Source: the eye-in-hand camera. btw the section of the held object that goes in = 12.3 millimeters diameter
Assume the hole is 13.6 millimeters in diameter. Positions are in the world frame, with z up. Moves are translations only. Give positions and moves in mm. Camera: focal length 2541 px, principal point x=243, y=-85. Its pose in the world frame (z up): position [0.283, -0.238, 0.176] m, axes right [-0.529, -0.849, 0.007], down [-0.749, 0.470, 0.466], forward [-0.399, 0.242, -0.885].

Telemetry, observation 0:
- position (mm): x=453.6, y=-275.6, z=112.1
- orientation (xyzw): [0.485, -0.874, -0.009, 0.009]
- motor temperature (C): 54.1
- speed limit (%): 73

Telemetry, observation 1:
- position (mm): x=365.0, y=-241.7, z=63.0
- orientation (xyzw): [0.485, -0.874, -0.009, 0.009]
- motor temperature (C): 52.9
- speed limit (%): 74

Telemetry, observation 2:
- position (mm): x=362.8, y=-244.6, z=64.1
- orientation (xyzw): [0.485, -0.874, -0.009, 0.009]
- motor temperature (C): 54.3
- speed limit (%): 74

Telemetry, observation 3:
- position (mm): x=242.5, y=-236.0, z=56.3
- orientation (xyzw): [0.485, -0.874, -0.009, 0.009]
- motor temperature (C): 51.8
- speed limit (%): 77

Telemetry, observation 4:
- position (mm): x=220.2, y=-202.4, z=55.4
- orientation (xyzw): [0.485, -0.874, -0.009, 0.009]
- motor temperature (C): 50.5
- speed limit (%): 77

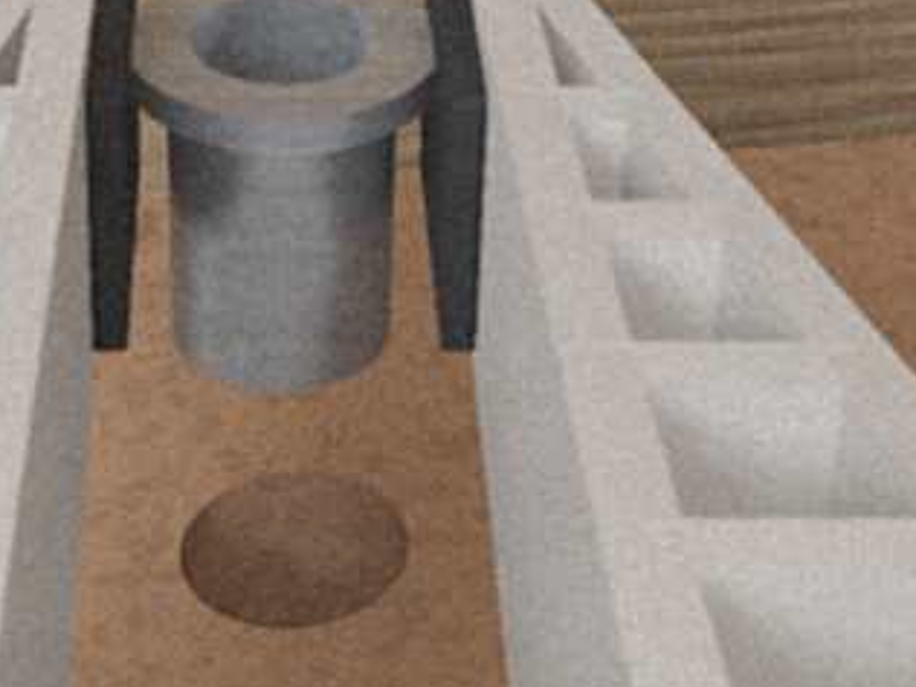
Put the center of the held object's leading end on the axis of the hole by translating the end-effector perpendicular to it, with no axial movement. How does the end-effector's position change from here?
x=0.2, y=0.4, z=-0.3
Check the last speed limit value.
77%
